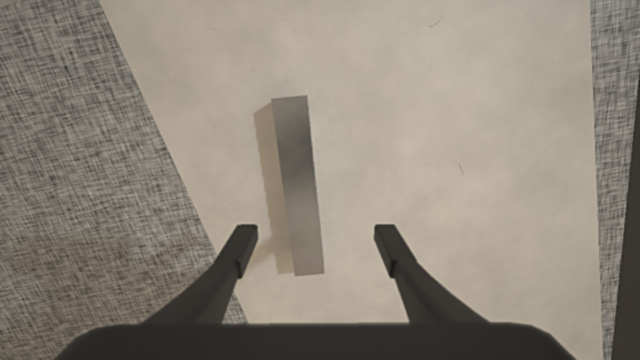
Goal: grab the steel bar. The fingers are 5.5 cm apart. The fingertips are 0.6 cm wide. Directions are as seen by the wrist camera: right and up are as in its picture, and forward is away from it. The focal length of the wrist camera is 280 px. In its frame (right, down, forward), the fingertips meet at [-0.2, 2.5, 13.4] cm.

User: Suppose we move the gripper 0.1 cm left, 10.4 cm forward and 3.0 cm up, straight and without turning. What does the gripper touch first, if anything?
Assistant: The table
